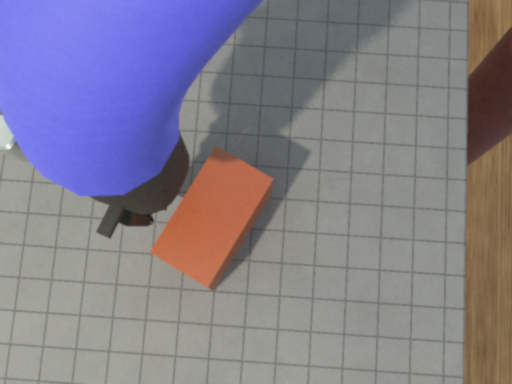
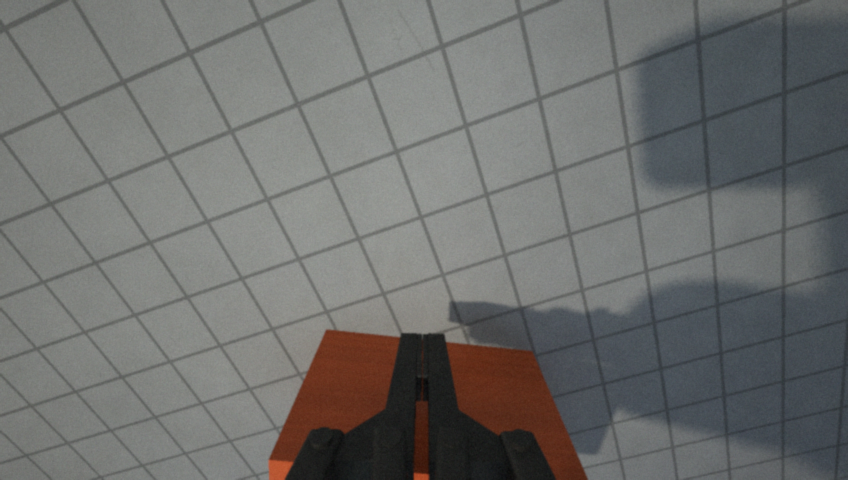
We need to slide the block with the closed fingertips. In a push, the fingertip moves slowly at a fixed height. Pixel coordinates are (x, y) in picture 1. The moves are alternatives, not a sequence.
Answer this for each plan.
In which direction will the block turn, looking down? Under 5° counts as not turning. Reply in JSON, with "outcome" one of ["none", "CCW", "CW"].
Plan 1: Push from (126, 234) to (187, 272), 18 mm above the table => {"outcome": "CCW"}
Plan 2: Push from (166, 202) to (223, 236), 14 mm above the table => {"outcome": "CCW"}
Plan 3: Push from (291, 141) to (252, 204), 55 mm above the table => {"outcome": "CW"}
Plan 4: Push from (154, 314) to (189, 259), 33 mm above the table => {"outcome": "none"}
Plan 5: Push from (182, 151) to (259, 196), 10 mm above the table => {"outcome": "CW"}
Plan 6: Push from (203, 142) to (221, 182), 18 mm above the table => {"outcome": "CW"}
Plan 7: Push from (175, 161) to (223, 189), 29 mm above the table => {"outcome": "CW"}
